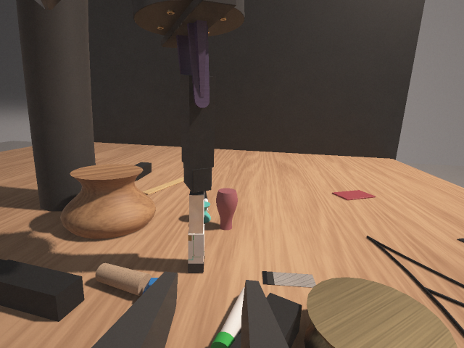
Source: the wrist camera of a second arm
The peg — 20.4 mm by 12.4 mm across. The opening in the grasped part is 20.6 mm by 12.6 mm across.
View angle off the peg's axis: 72°
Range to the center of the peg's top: 25.3 cm
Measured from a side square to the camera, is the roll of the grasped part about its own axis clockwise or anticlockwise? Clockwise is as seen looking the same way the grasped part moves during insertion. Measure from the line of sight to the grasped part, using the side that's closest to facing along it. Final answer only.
Anticlockwise
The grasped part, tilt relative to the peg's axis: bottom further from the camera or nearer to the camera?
Further
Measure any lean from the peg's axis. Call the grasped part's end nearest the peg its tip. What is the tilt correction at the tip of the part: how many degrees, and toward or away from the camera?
7° toward the camera
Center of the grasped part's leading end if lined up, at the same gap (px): (197, 186)
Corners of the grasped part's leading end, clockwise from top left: (183, 181), (201, 179), (211, 190), (192, 193)
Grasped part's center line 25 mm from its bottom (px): (197, 159)
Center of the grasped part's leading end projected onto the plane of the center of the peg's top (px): (197, 190)
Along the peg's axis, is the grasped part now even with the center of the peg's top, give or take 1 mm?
No
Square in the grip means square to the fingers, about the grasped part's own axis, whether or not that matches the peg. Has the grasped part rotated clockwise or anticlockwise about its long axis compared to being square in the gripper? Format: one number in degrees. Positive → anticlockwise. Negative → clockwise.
0
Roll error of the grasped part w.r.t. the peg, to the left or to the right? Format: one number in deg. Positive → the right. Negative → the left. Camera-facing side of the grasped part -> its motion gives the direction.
22
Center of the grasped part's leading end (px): (197, 185)
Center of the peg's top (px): (197, 191)
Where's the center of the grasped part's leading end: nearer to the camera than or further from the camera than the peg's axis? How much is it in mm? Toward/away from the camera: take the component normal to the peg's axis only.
Hard to tell from this view: somewhere between 7.0 mm nearer and 6.0 mm further. A closer look or another angle would help.
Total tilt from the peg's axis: 7°
